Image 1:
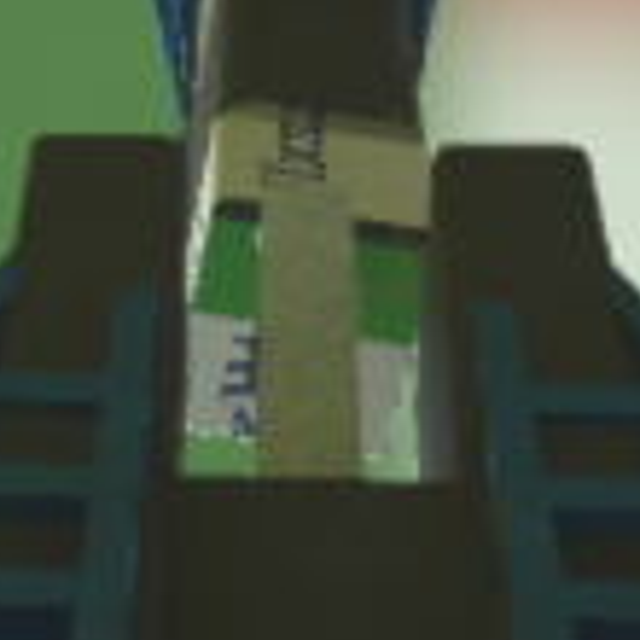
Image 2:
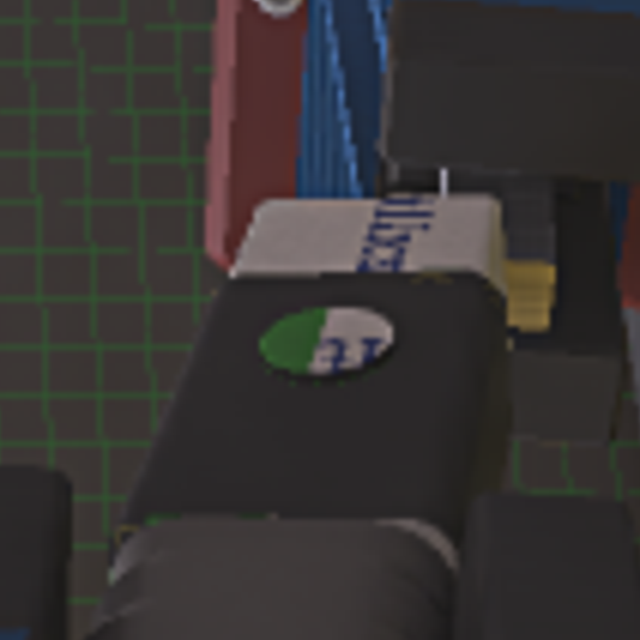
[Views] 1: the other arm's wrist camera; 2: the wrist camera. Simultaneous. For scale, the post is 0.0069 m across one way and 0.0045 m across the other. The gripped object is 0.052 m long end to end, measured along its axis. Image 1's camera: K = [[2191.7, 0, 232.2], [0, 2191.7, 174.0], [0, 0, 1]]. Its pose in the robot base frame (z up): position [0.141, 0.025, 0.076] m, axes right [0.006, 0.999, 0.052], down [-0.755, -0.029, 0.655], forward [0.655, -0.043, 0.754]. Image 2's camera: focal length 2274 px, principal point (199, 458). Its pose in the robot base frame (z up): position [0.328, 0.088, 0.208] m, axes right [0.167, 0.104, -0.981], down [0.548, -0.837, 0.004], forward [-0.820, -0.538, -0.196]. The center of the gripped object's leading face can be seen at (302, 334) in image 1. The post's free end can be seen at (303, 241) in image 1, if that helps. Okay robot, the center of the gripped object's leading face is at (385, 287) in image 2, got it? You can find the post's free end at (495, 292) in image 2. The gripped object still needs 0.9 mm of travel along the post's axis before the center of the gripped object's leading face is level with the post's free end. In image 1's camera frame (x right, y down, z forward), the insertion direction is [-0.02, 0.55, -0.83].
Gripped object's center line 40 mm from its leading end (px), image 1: (293, 28)
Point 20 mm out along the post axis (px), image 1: (301, 44)
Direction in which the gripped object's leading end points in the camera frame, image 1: [-0.01, 0.47, -0.88]
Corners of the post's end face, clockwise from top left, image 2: (442, 255), (556, 265), (547, 330), (434, 320)
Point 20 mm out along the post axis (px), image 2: (497, 467)
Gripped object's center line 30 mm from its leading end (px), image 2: (304, 565)
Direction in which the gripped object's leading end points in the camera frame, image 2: [0.20, -0.52, 0.83]
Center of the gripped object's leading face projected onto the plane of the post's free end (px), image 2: (385, 281)
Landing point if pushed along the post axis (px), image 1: (302, 345)
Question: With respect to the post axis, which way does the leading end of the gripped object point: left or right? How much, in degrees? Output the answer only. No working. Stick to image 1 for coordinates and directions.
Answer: Right, 1°
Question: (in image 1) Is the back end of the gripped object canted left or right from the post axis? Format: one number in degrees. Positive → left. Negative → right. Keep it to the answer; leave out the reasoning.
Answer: 1
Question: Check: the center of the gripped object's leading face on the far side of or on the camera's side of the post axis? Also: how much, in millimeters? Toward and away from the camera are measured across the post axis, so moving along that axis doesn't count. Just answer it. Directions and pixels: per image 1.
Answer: Far side, 6.7 mm
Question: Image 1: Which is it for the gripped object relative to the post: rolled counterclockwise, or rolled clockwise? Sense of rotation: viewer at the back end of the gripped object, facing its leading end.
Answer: Counterclockwise
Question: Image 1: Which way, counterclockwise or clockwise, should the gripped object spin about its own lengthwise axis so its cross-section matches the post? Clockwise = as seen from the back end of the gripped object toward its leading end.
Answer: Clockwise
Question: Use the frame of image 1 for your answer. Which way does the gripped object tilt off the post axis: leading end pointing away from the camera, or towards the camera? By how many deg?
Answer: Towards, 6°
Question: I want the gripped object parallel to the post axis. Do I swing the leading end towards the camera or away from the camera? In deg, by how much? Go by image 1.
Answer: Away, 6°
